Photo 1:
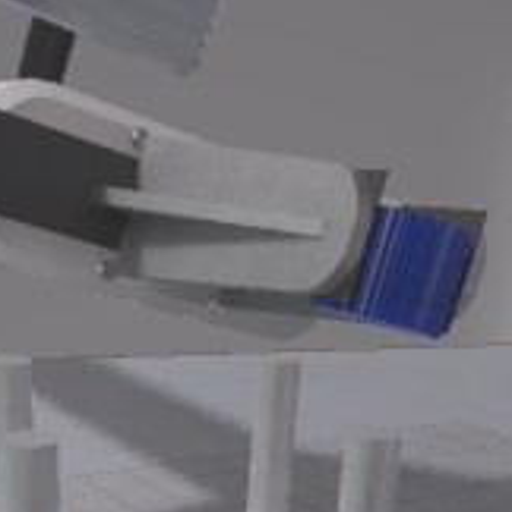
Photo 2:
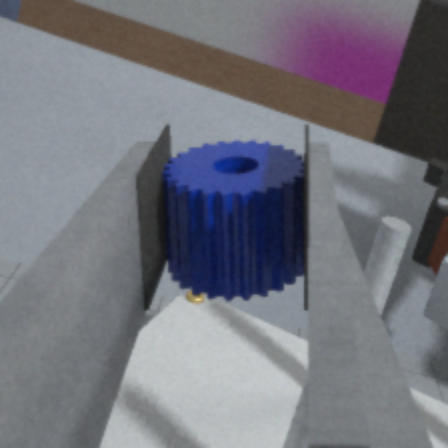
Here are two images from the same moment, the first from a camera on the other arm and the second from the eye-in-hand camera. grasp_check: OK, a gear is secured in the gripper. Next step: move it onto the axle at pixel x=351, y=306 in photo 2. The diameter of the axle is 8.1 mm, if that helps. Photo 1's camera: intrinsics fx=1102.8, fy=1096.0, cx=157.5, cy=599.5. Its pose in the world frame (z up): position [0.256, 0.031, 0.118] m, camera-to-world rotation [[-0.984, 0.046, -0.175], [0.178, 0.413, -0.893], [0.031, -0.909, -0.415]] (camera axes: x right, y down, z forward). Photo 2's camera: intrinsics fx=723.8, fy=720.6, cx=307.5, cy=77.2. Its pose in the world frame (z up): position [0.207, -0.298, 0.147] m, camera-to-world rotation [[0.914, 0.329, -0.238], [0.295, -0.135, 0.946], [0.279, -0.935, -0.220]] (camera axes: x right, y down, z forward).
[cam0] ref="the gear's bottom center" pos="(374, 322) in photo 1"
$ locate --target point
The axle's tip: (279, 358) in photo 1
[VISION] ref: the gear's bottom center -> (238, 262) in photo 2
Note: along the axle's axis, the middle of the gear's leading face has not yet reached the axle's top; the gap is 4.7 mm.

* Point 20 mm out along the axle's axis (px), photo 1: (288, 246)
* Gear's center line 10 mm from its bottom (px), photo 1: (389, 271)
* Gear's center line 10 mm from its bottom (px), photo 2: (237, 214)
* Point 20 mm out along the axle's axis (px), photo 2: (381, 216)
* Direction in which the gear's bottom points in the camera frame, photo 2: [0.00, 0.96, 0.27]
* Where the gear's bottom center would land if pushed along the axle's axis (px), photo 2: (232, 283)
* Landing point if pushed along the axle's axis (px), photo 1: (371, 346)
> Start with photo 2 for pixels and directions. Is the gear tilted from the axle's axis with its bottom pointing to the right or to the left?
Right
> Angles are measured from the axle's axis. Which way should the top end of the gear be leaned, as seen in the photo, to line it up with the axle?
Right
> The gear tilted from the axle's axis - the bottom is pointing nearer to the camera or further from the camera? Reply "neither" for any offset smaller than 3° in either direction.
Further
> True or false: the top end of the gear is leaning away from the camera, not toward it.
False
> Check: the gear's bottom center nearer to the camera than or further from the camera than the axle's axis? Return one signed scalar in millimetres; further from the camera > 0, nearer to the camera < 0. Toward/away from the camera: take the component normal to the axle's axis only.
-6.5
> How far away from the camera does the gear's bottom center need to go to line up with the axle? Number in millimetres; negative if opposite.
+6.5
